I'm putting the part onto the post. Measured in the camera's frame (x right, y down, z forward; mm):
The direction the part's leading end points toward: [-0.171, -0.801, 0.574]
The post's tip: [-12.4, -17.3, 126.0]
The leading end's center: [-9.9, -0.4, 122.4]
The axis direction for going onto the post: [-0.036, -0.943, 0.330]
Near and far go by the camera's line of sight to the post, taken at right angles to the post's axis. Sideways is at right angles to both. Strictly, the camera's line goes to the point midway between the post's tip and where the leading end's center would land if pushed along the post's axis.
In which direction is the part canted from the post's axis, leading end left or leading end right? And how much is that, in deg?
7° left
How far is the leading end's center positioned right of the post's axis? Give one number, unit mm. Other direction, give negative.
2.1
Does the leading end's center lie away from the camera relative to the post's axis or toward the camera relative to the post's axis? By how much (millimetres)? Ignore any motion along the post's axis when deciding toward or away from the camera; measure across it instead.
2.0 mm away
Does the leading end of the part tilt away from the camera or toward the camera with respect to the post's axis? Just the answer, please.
away
